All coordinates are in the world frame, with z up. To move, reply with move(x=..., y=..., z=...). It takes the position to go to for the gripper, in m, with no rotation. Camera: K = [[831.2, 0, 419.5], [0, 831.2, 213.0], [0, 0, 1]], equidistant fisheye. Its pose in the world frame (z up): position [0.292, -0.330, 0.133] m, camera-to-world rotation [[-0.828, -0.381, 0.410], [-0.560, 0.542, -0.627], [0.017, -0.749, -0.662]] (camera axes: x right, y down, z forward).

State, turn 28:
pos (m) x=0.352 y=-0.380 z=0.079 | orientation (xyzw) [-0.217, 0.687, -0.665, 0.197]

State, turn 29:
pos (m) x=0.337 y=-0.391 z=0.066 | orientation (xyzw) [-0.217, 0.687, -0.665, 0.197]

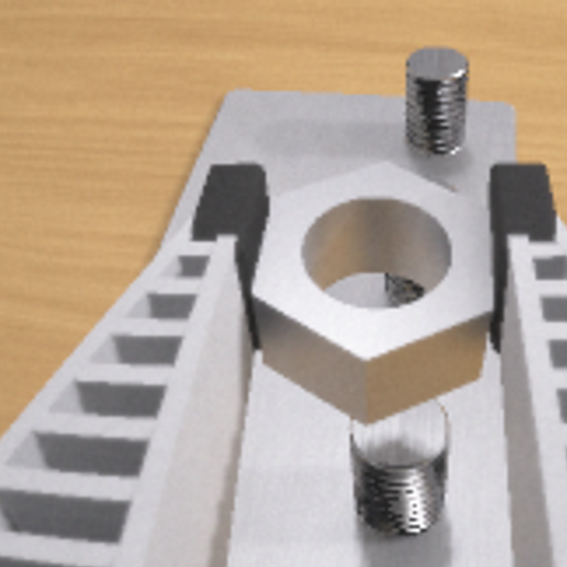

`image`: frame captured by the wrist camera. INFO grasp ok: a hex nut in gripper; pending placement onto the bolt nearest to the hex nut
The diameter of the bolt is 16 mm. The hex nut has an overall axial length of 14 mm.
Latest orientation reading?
[-0.217, 0.687, -0.665, 0.197]
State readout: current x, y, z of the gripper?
x=0.337 y=-0.391 z=0.066
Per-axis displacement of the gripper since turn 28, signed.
x=-0.015 y=-0.011 z=-0.013
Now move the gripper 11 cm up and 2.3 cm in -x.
move(x=0.314, y=-0.391, z=0.176)
